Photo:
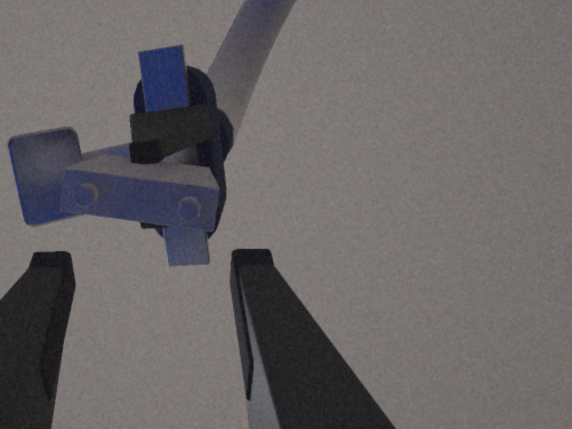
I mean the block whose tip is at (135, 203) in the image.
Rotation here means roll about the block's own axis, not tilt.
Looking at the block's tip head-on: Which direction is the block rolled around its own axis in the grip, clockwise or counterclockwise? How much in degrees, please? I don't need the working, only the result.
15° clockwise

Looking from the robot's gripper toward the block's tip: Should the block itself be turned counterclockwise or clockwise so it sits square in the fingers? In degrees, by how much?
15° clockwise

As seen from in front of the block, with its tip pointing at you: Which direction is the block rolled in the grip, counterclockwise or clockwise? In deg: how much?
15° clockwise
